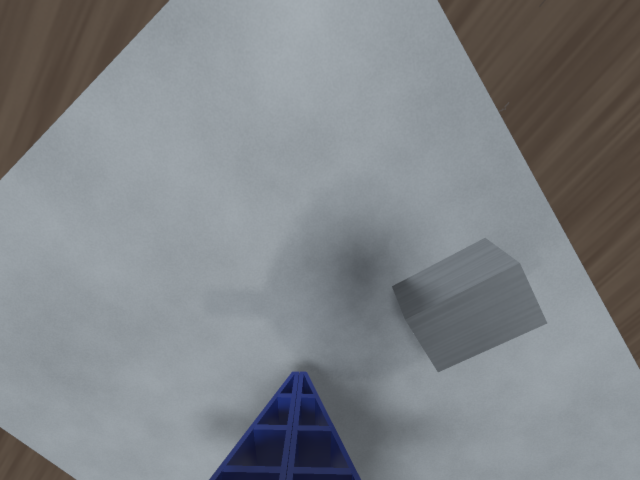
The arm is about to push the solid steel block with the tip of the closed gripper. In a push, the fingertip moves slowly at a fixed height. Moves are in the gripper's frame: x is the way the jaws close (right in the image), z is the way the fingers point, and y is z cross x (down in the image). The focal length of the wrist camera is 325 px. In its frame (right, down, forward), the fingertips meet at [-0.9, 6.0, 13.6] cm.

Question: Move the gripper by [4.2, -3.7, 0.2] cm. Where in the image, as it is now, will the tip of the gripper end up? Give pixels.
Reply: [409, 306]

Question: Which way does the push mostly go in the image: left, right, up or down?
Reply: right

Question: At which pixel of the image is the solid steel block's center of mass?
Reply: [462, 303]

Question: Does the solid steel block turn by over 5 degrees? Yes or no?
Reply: Yes
